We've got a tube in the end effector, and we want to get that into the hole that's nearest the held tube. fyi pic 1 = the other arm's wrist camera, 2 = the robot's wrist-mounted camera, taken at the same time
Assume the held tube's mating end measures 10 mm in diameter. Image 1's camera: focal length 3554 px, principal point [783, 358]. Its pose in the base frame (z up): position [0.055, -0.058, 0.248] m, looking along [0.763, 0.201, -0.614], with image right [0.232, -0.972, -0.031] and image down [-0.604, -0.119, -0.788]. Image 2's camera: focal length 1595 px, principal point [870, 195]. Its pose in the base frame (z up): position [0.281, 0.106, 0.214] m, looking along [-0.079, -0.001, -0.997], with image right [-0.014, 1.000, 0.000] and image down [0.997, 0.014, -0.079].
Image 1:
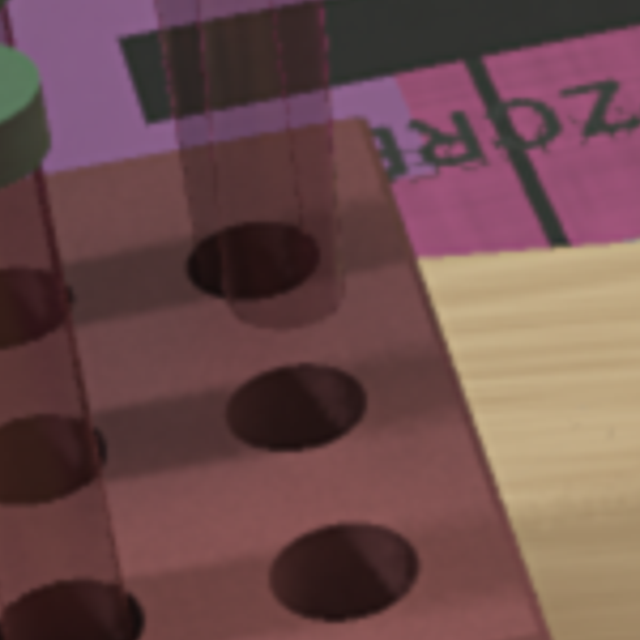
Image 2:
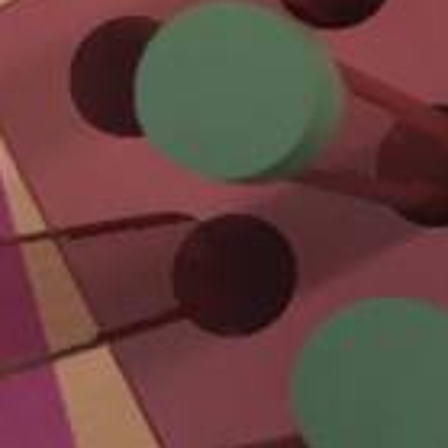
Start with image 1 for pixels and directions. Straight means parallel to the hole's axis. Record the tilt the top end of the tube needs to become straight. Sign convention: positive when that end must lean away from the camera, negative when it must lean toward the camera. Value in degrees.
-7.5°
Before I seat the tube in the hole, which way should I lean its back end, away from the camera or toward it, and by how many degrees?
Toward the camera, by 7.5 degrees.
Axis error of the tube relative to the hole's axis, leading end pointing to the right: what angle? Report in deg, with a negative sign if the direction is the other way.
-2.9
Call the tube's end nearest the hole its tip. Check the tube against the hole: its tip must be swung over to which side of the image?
Right
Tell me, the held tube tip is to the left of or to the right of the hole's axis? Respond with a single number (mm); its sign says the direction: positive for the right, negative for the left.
0.4
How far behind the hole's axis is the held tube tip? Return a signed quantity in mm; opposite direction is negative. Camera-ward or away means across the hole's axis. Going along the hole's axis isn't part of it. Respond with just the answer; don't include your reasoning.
-0.8
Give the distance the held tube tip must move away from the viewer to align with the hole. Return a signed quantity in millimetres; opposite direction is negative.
0.8
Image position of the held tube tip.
[286, 303]
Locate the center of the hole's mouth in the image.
[296, 407]
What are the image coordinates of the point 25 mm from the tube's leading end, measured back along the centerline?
[262, 32]
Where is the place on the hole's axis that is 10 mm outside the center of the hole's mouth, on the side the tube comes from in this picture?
[282, 315]
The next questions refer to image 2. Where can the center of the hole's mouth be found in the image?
[234, 275]
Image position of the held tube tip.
[174, 265]
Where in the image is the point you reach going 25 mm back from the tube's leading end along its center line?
[31, 299]
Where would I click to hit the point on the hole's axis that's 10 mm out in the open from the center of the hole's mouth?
[191, 272]
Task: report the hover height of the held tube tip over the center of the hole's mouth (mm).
11.8 mm
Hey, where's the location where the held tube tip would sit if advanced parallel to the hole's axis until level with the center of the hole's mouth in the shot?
[227, 269]
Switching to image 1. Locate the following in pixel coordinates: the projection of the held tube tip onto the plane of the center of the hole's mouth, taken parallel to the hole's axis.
[302, 412]
